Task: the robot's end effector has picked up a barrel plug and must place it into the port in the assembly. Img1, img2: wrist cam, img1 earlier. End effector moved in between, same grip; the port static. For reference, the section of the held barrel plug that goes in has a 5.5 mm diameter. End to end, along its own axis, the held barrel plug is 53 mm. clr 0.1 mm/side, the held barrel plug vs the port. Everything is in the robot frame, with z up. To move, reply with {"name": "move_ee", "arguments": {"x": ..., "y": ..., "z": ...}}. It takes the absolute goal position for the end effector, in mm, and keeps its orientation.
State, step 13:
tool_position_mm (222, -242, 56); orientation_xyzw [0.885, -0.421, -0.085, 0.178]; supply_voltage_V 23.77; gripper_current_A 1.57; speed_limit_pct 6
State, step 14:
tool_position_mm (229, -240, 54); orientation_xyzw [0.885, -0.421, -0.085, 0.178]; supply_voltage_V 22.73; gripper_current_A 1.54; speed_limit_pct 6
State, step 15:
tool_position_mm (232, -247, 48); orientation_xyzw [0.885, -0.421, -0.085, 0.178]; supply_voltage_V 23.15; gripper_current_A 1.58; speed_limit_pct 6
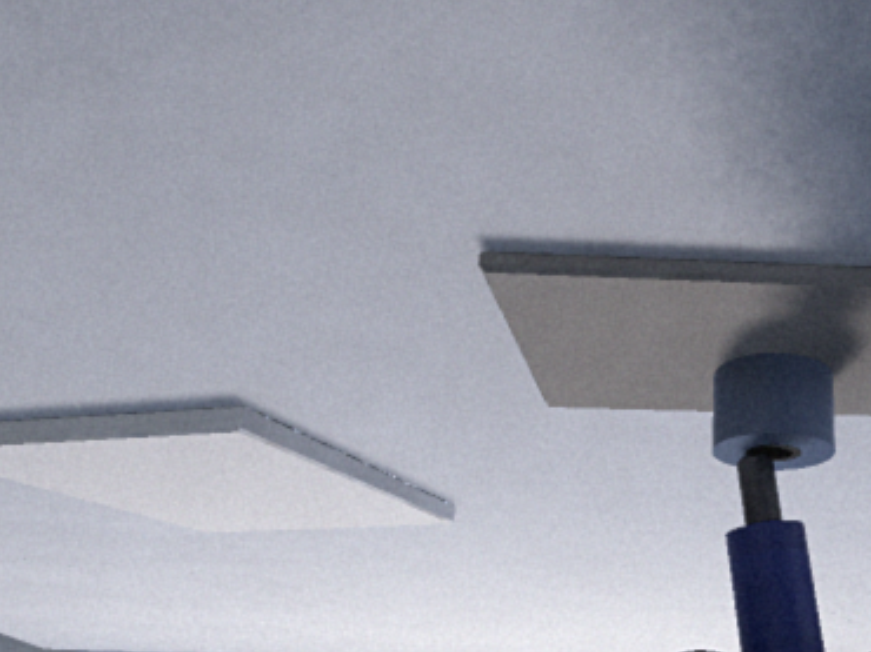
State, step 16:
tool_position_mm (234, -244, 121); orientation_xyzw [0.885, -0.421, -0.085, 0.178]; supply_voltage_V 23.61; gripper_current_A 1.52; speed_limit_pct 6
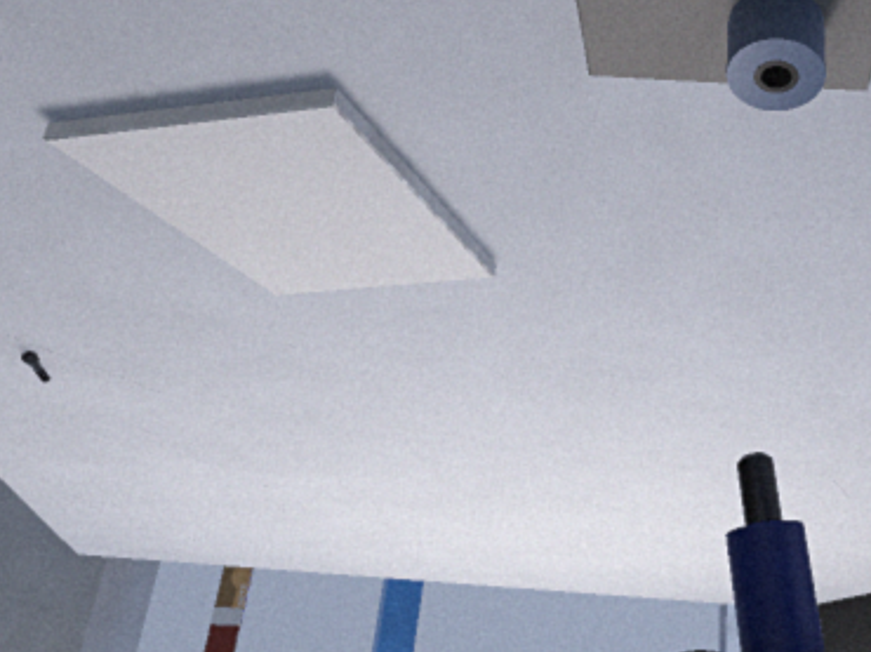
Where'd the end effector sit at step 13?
(222, -242, 56)

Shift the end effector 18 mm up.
{"name": "move_ee", "arguments": {"x": 234, "y": -244, "z": 139}}
